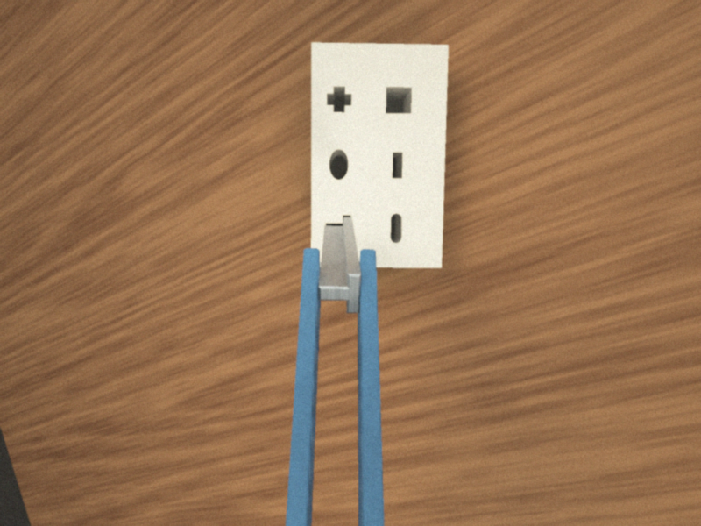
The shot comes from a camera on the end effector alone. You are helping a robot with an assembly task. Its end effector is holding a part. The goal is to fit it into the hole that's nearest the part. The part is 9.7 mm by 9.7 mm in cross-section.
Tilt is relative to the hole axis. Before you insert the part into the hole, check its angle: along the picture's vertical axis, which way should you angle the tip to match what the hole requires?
Down
